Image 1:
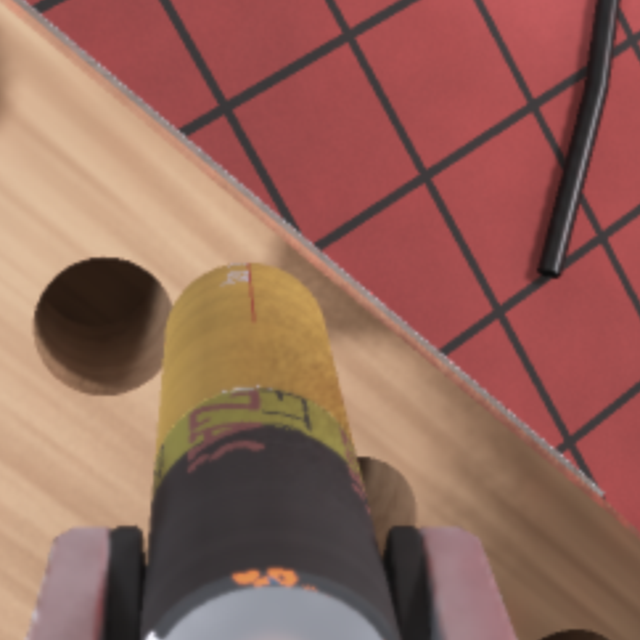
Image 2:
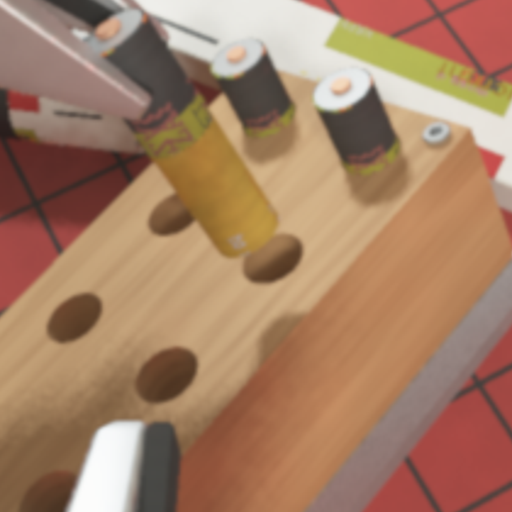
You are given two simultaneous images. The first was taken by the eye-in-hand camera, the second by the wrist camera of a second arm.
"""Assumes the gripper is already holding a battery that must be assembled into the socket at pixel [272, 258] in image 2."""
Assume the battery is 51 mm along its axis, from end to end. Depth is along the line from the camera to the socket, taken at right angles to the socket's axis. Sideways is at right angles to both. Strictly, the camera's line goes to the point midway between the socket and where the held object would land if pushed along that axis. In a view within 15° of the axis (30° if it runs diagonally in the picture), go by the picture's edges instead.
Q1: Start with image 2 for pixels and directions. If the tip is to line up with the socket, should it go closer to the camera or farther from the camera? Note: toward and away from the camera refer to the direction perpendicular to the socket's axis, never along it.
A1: farther

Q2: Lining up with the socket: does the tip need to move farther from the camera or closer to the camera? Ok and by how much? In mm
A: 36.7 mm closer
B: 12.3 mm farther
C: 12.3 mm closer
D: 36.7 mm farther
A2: B

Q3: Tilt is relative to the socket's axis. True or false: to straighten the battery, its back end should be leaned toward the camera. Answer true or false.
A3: true

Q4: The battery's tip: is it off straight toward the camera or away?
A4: Toward, by 8.8°.

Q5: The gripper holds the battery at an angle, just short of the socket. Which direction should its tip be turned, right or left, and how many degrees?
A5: Left, 3.2 degrees

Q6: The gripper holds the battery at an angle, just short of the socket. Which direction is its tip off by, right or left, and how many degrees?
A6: Right, 3.2 degrees
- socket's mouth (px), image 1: [104, 327]
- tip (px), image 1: [245, 338]
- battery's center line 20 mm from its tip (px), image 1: [252, 437]
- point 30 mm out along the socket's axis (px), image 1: [118, 419]
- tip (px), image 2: [249, 234]
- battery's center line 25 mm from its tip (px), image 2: [184, 140]
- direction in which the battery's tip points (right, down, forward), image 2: [0.45, 0.66, 0.60]
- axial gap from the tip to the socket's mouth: 19.9 mm
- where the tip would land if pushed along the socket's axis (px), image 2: [285, 295]
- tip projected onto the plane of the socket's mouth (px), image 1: [217, 288]

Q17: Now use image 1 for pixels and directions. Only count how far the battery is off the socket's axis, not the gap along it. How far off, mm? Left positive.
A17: -11.8 mm

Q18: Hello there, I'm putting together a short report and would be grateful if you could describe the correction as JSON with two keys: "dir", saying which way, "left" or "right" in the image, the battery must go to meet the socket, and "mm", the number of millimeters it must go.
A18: {"dir": "left", "mm": 11.8}
